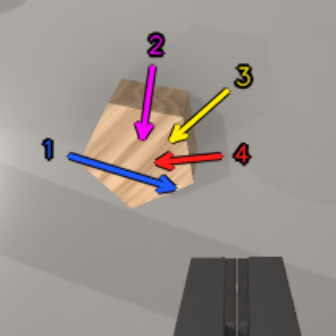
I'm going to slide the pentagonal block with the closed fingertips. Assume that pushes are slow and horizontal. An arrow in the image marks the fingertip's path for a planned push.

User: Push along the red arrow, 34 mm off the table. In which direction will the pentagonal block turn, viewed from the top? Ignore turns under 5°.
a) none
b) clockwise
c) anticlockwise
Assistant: b
